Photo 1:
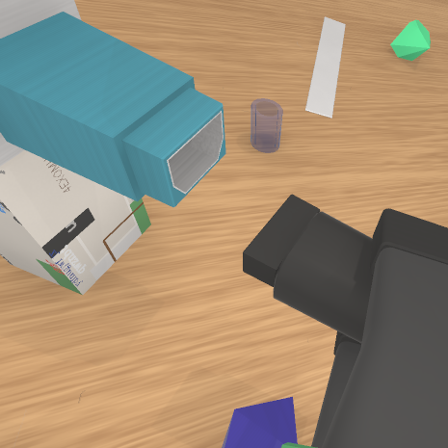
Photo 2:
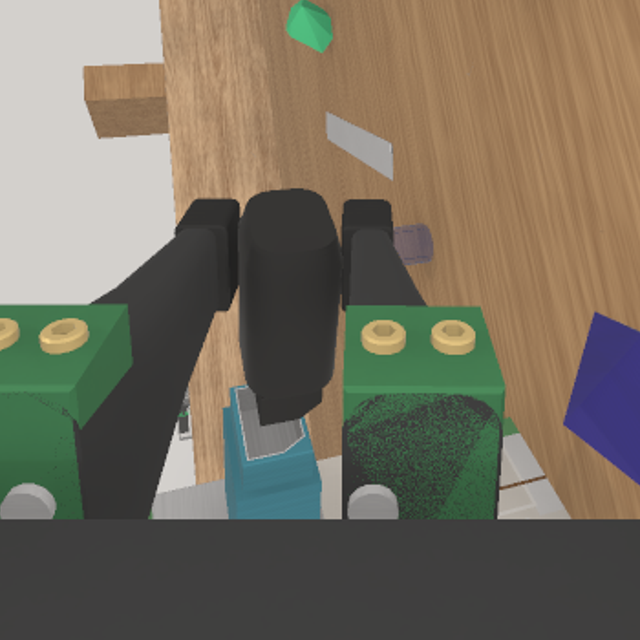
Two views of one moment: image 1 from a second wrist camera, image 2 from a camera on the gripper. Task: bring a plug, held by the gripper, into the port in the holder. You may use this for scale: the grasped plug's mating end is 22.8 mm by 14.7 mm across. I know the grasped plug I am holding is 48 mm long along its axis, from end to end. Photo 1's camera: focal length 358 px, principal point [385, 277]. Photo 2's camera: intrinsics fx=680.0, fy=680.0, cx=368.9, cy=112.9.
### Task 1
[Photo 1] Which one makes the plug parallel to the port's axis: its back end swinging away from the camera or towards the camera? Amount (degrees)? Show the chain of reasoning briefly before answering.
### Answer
If it were straight, the plug would be seen about 77° from end-on
It's seen about 75° from end-on
Its back end leans 77 - 75 = 2° towards the camera, so its tip points away from the camera
Answer: 2° away

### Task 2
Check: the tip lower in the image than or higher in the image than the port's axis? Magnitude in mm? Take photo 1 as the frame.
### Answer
12.2 mm lower

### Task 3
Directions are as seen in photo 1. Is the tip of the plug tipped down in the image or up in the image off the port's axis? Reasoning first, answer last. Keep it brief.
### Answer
Tip at [266, 237]
20 mm back along its center line: [333, 272]
If it were straight, that would be at [335, 269]
The difference has a component of 3.5 px down in the image
At about 3.66 px/mm, that's 3.5 / 3.66 = 1.0 mm
Its back end leans asin(1.0 / 20) = 3° that way, so its tip points up in the image
Answer: up

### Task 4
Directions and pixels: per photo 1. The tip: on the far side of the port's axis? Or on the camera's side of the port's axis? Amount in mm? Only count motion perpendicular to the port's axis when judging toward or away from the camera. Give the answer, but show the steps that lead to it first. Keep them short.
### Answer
Photo 1: tip at [266, 237], port at [199, 156]
Photo 2: tip at [284, 380], port at [269, 417]
Let g be the gap along the axis, d the offset away from photo 1's camera, and s the offset downward in photo 1
s ≈ 12.2 mm
In photo 1 it looks 21.5 mm out along the axis: 0.9 g + 0.43 d - 0.02 s = 21.5
In photo 2 it looks 3.3 mm across the axis (right is positive): 0.69 d + 0.72 s = 3.3
Solving: g = 28.0 mm, d = -7.9 mm
Answer: 7.9 mm to the camera's side

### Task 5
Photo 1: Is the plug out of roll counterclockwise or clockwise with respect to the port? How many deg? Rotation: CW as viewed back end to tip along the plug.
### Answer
1° clockwise
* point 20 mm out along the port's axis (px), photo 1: [265, 188]
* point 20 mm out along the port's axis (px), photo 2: [270, 361]
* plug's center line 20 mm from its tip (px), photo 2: [286, 318]
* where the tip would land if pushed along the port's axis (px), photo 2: [282, 461]
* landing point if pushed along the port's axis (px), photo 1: [166, 190]

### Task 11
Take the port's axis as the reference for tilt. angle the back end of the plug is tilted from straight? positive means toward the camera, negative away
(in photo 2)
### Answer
+3°
